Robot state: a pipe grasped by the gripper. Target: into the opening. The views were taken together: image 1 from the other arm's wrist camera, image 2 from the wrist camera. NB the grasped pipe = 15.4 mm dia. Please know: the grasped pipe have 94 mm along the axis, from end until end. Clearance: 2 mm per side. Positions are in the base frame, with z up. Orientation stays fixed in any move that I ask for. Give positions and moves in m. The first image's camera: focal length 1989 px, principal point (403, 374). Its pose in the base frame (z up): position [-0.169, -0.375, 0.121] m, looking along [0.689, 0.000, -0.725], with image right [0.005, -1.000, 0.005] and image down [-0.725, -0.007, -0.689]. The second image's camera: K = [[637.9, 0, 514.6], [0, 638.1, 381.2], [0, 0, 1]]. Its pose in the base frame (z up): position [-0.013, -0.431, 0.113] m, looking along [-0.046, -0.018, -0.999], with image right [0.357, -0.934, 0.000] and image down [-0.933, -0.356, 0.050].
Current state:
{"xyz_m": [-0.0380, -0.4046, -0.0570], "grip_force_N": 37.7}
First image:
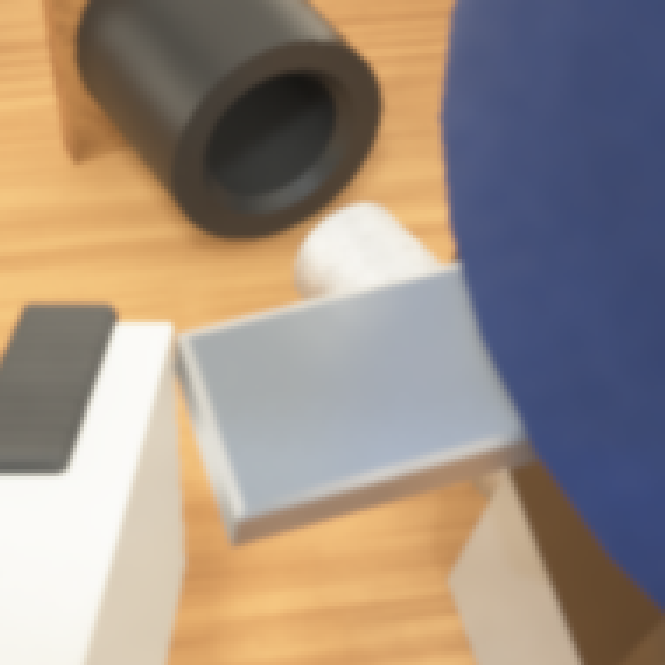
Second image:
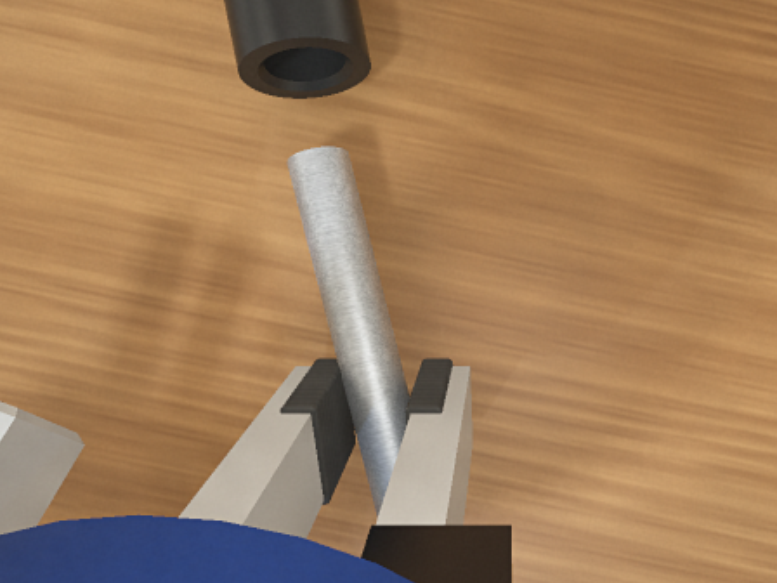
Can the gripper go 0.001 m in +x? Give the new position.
[-0.0370, -0.4046, -0.0570]
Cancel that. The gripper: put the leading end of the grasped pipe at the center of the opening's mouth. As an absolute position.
[-0.0194, -0.3956, -0.0544]
